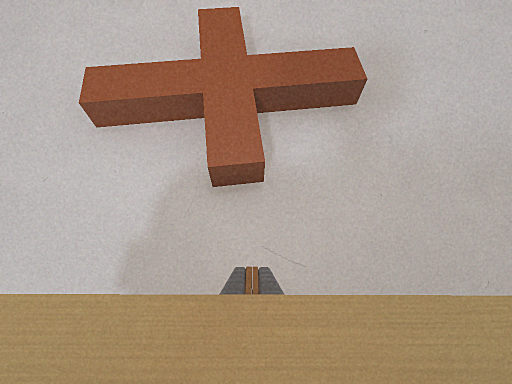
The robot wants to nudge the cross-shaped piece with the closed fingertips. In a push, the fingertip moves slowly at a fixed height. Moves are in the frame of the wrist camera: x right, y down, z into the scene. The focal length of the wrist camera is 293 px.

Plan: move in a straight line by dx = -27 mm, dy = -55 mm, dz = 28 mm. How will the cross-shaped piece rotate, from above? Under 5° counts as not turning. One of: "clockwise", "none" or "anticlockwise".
clockwise

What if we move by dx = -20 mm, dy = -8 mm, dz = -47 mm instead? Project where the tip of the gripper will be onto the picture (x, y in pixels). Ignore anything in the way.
(162, 304)
